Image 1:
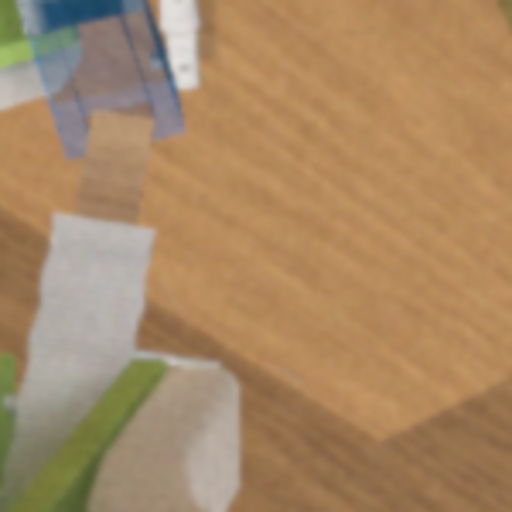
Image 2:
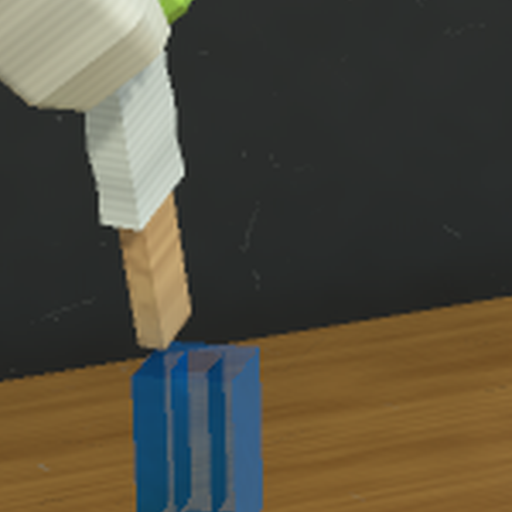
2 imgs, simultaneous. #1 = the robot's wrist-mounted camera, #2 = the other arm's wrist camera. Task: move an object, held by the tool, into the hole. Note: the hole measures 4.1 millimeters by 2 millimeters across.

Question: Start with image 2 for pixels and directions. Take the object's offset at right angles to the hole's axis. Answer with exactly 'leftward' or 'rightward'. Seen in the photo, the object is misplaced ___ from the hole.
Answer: leftward
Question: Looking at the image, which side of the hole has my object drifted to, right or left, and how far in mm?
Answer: Left, 1.6 mm
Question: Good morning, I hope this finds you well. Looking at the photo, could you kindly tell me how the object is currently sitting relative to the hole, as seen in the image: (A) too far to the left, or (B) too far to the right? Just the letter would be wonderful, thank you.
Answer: A
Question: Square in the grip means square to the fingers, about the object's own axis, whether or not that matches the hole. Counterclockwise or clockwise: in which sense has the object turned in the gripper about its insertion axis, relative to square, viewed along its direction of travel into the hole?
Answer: Clockwise
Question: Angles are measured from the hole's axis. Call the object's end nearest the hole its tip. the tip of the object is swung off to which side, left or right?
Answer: right
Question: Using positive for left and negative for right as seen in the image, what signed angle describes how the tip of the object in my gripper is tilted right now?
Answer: -6°
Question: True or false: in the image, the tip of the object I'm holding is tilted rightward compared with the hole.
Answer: True
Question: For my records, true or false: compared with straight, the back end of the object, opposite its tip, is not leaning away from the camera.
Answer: True
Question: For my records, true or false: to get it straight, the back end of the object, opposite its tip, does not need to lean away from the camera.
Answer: False
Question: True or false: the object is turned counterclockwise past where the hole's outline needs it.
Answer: False
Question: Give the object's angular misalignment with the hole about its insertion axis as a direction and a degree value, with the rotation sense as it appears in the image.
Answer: clockwise 12 deg
